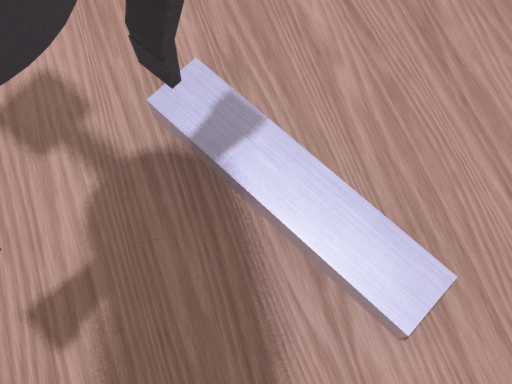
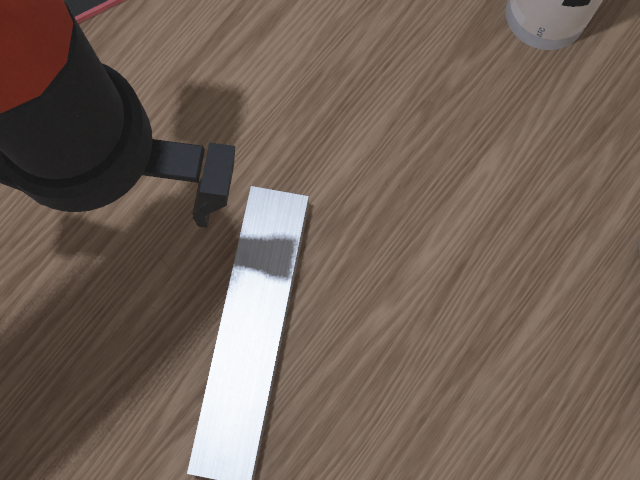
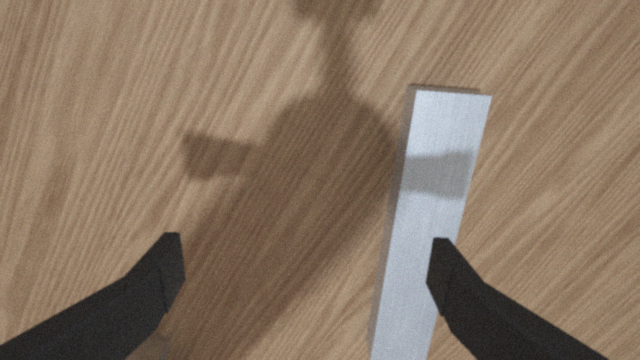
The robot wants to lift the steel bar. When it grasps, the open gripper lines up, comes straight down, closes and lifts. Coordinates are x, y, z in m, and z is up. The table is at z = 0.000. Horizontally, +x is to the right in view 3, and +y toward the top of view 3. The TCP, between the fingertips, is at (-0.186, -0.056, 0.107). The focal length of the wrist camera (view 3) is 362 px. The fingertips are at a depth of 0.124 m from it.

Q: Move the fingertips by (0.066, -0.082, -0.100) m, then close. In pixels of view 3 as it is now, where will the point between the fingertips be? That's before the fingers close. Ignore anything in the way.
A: (407, 274)

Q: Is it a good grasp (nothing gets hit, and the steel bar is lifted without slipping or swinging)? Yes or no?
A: No
